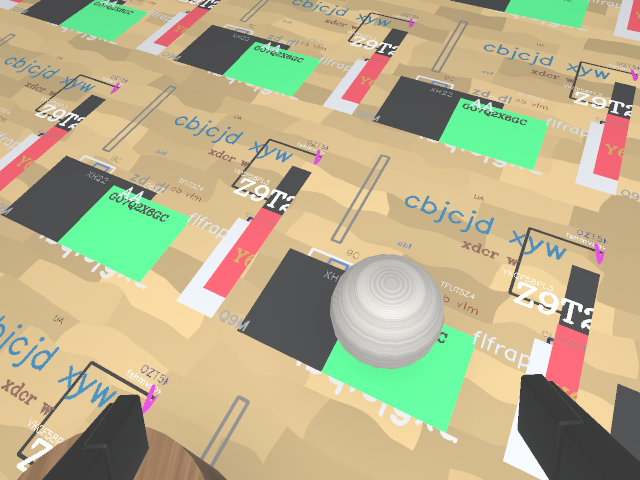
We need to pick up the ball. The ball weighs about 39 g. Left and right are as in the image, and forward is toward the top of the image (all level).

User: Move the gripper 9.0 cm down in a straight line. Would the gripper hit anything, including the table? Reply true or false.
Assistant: true
